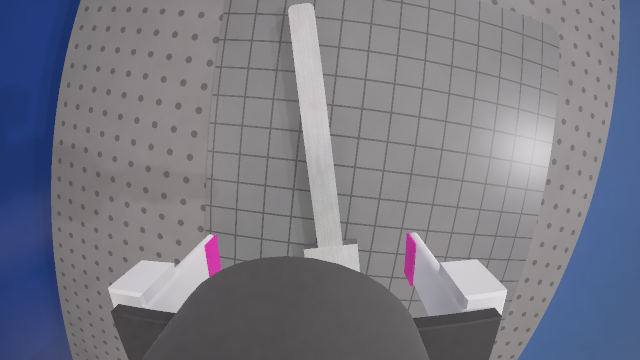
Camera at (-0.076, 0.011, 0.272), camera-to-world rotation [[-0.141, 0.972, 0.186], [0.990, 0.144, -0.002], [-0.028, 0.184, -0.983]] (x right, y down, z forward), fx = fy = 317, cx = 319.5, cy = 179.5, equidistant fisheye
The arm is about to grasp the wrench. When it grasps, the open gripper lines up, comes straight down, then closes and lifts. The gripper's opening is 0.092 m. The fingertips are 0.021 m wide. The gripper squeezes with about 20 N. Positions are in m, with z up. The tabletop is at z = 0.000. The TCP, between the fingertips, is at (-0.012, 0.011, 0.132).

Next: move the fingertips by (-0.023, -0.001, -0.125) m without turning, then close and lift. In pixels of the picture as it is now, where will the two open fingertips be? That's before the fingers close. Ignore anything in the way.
(267, 170) and (375, 168)

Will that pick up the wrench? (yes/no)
yes

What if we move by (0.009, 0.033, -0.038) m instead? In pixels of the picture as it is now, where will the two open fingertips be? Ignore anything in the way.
(290, 252) and (438, 247)

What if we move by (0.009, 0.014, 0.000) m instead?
(245, 274) and (427, 271)

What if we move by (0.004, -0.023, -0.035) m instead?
(202, 231) and (352, 231)

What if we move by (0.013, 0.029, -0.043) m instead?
(284, 254) and (428, 249)

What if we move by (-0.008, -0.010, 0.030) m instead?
(175, 261) and (402, 262)

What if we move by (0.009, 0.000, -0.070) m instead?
(250, 226) and (380, 225)

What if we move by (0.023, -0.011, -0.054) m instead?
(228, 250) and (364, 250)

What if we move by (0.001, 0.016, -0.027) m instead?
(260, 242) and (420, 239)
